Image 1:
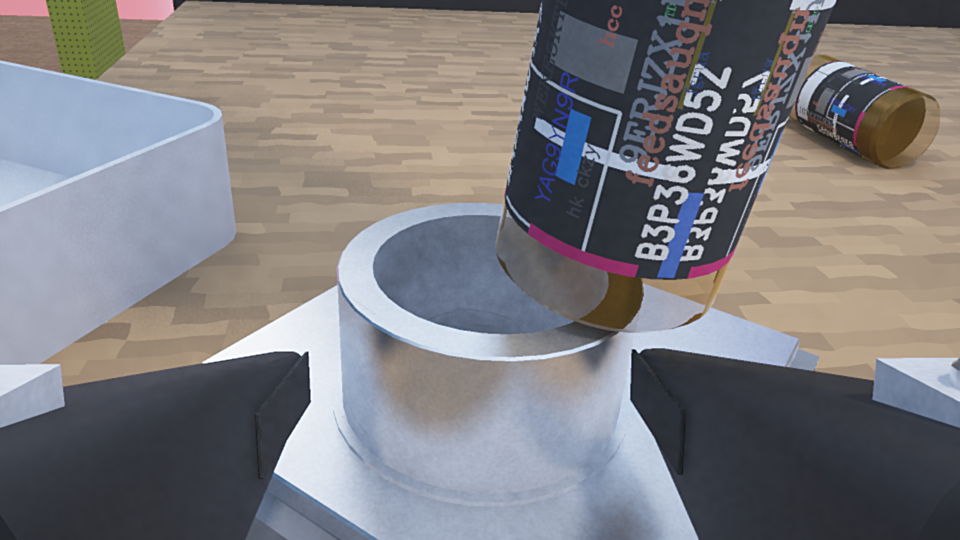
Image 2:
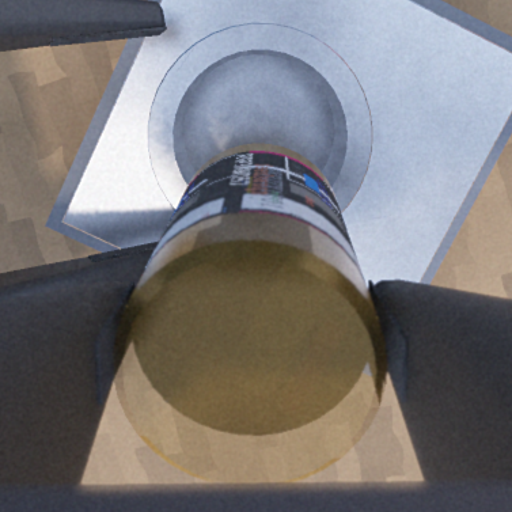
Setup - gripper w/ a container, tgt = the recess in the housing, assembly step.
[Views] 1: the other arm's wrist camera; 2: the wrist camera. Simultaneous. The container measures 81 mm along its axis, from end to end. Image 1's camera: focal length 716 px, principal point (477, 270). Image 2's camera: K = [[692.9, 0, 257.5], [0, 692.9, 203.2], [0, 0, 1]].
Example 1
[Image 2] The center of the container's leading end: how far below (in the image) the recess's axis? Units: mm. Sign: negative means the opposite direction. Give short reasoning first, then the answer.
Leading end at (259, 220), recess at (260, 138)
Gap along the axis ≈ 2.0 mm
Pushed straight in, it lands at (259, 218)
Its miss has a component of 79.9 px down in the image
Scale that way ≈ 3.8 px/mm
Offset = 79.9 / 3.8 = 21.0 mm
Answer: 21.0

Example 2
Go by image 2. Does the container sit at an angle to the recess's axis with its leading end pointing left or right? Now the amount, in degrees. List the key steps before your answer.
Leading end at (259, 220)
50 mm back along its center line: (254, 294)
If it were straight, that would be at (262, 270)
The difference has a component of 8.2 px left
At about 5.25 px/mm, that's 8.2 / 5.25 = 1.6 mm
Its rear end leans asin(1.6 / 50) = 2° that way, so its leading end points right
Answer: 2° right

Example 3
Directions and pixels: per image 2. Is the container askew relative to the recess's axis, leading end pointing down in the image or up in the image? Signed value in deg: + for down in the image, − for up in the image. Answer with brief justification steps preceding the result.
Leading end at (259, 220)
50 mm back along its center line: (254, 294)
If it were straight, that would be at (262, 270)
The difference has a component of 24.5 px down in the image
At about 5.08 px/mm, that's 24.5 / 5.08 = 4.8 mm
Its rear end leans asin(4.8 / 50) = 6° that way, so its leading end points up in the image
Answer: -6

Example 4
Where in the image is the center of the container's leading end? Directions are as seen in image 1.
(601, 271)

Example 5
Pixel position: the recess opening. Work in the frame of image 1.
(490, 266)

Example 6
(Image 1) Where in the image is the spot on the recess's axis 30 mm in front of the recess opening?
(502, 115)

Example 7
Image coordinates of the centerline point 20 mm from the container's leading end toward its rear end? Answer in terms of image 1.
(629, 175)

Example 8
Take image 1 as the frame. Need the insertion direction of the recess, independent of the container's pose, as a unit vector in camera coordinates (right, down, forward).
[-0.06, 0.86, 0.50]

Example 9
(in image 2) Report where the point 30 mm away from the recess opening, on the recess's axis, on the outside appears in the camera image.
(262, 149)

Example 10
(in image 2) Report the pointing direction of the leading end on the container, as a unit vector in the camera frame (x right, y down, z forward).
[0.02, -0.26, 0.97]

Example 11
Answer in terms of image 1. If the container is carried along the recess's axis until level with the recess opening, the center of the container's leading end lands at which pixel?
(600, 280)
